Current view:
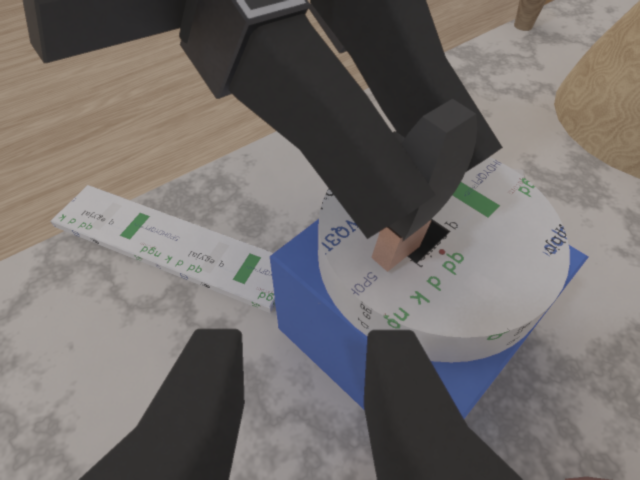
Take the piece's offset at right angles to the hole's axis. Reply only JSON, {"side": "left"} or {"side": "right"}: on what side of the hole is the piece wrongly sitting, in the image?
{"side": "left"}
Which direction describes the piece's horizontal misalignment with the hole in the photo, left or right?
Left
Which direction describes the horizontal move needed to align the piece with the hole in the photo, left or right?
Right
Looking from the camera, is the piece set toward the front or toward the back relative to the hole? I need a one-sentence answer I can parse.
It is set toward the front.
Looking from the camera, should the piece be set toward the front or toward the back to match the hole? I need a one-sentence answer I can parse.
It should be set toward the back.
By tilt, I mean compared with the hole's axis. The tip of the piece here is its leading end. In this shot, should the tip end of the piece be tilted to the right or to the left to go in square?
It should be tilted to the right.
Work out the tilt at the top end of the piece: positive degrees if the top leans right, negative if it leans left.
+5°
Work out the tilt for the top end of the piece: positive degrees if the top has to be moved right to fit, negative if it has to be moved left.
-5°
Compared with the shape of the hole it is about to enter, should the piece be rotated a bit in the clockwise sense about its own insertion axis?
No
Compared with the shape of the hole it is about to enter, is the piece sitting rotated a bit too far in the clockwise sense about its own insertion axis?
Yes
